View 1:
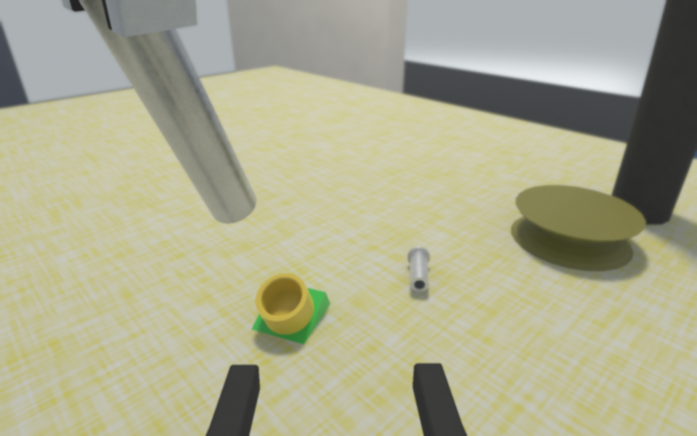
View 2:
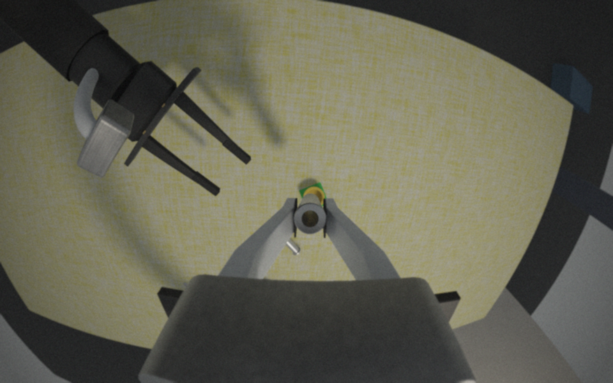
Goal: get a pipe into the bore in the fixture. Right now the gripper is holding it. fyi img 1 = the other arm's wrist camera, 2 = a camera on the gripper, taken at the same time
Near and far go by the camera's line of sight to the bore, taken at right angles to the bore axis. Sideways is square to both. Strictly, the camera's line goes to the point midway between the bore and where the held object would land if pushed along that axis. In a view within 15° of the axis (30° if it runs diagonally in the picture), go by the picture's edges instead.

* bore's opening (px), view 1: (281, 296)
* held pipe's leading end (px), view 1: (234, 205)
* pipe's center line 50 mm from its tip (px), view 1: (181, 108)
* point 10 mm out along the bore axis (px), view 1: (276, 287)
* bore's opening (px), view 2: (314, 197)
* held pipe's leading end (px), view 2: (310, 202)
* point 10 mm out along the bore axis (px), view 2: (314, 198)
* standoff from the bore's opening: 85 mm
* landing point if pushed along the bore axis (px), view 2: (310, 197)
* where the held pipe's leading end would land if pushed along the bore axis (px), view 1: (286, 301)
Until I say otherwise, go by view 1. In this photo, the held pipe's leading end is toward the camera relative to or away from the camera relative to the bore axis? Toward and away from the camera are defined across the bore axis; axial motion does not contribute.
toward
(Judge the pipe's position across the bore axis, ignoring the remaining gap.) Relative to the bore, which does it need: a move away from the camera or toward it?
away
